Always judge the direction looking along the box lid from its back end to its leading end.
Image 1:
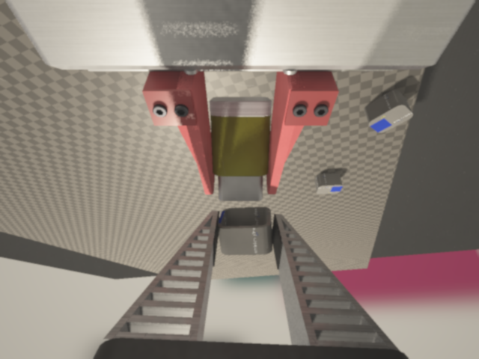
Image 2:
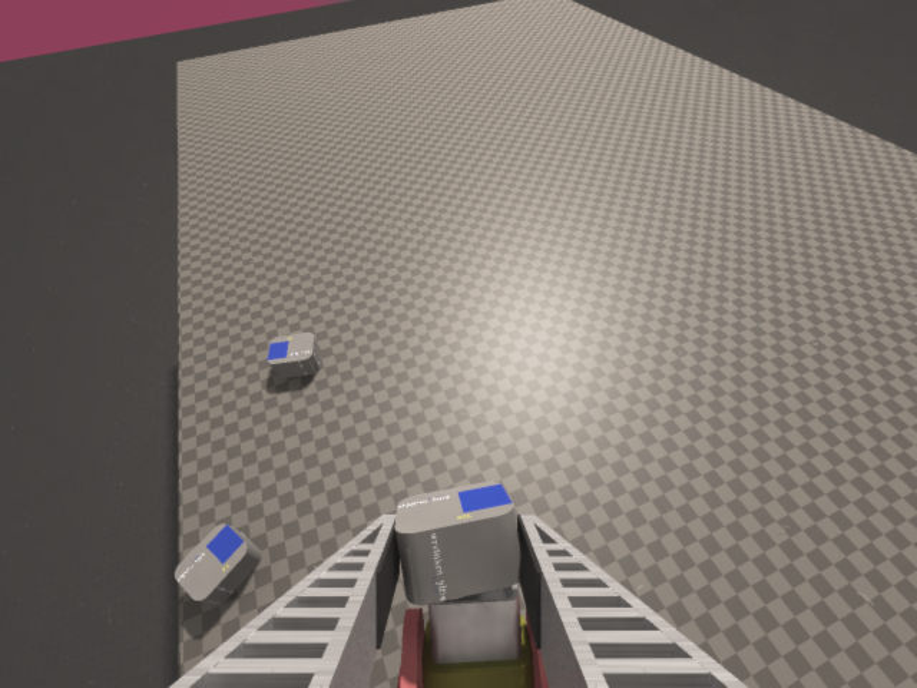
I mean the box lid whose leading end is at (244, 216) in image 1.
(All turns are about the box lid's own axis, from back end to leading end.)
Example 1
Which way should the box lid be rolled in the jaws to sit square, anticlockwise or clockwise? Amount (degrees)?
clockwise, 5.8°
